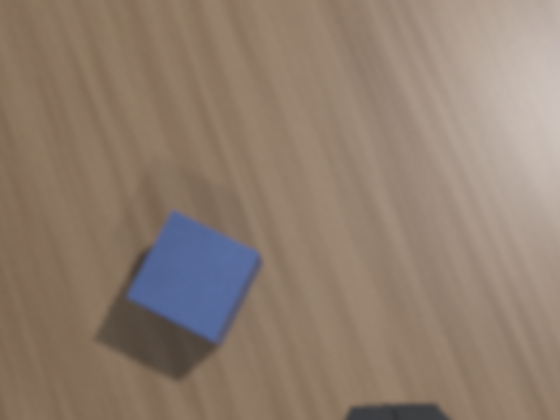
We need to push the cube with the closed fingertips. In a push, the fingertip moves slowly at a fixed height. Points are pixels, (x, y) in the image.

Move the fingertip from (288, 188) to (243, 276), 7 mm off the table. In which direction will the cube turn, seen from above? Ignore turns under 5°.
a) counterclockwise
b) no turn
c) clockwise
c
